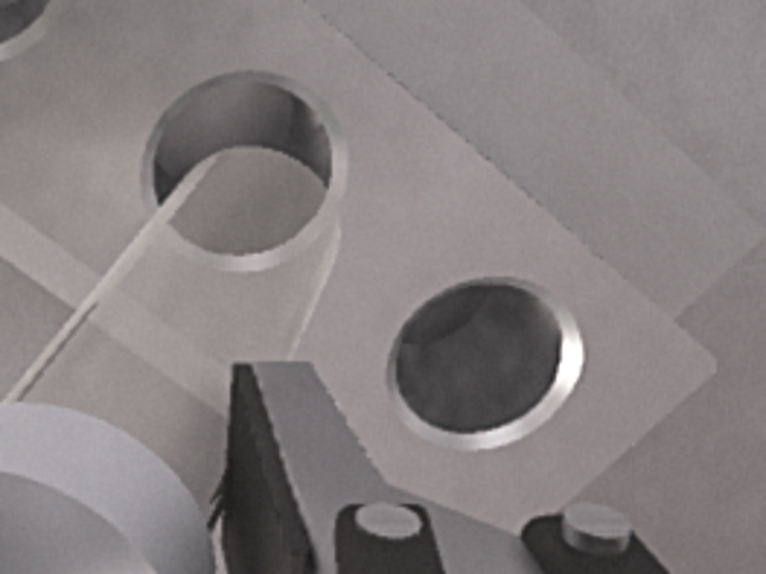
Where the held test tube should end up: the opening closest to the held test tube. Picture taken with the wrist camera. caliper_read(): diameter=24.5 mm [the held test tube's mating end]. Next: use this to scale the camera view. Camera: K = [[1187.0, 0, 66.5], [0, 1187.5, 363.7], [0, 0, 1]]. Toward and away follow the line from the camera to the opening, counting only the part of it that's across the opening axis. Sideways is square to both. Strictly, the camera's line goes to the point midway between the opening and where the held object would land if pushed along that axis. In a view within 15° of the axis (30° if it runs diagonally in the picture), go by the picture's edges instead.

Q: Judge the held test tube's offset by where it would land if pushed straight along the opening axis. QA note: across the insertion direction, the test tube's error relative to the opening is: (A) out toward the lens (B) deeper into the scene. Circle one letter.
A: B
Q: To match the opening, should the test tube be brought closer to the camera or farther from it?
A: Closer
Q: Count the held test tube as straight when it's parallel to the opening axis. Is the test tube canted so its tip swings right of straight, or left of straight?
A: Right
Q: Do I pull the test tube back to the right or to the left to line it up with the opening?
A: right
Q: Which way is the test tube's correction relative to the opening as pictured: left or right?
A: Right
